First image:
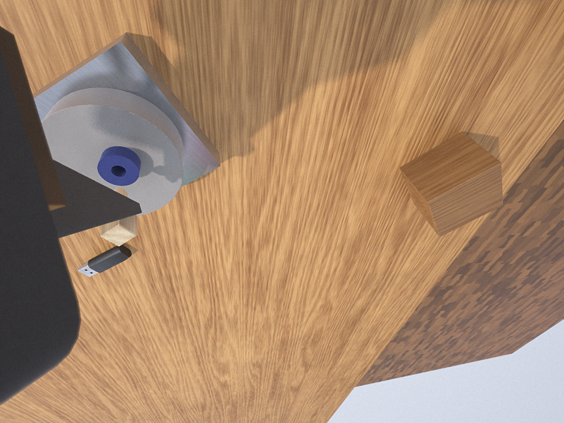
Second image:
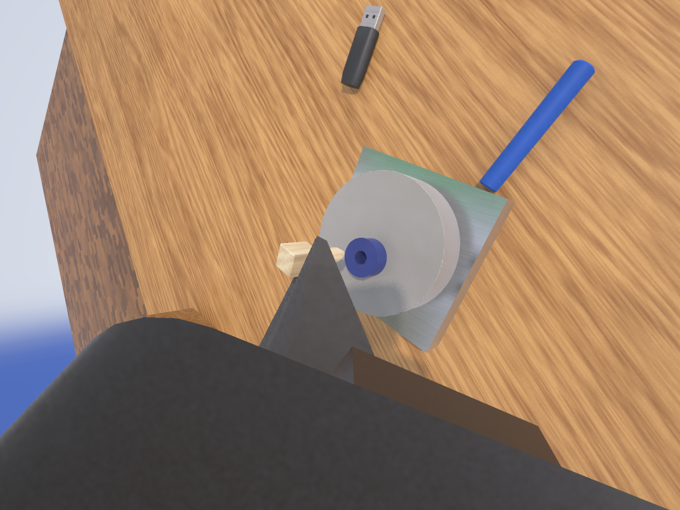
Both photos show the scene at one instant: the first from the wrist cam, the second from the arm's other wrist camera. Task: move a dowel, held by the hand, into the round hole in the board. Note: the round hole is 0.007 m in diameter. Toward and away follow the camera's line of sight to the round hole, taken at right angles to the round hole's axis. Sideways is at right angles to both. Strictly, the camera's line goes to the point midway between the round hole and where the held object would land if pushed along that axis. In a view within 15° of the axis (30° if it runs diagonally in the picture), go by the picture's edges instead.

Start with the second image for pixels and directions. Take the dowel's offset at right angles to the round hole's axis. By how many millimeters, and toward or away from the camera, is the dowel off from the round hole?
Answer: 2.9 mm away from the camera.

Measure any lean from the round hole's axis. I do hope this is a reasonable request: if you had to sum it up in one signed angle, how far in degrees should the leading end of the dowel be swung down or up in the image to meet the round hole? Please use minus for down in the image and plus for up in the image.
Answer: -3°

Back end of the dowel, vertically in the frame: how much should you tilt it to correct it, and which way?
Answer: 3°, up

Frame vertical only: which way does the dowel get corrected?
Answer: Toward the bottom

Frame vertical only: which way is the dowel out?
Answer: Toward the top

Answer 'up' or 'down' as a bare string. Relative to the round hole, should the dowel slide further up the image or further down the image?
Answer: down

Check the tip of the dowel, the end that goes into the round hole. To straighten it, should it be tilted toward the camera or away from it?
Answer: Away from it
